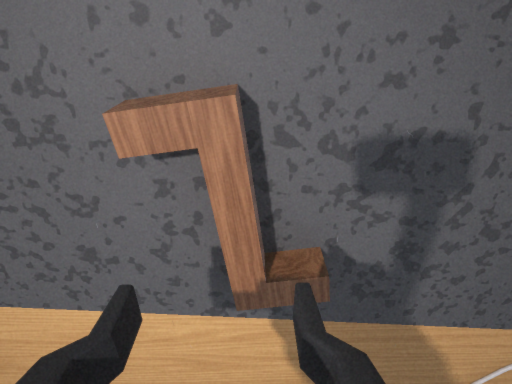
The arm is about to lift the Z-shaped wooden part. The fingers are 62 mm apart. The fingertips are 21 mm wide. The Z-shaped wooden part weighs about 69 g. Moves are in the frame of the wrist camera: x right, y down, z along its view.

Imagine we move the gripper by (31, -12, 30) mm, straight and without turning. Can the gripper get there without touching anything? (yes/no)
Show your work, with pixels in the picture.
Path of the gripper's tip: (216, 302) to (286, 257)
Height above the table: 73 mm to 42 mm
Nothing is in the way.
Answer: yes

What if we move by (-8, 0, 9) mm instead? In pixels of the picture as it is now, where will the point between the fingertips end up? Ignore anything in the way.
(200, 295)

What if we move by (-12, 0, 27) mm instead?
(199, 283)

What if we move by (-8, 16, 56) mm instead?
(214, 296)

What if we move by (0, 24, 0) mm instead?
(216, 363)
